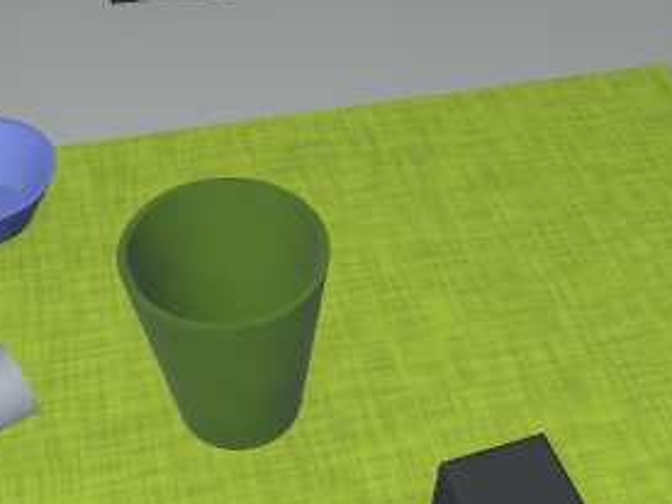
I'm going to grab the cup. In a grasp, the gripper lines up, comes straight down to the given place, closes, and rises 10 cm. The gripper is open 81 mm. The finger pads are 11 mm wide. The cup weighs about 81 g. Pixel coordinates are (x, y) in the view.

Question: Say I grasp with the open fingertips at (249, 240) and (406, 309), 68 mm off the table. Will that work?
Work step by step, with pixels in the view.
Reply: Way in: a finger hits the cup at (245, 179).
Answer: No
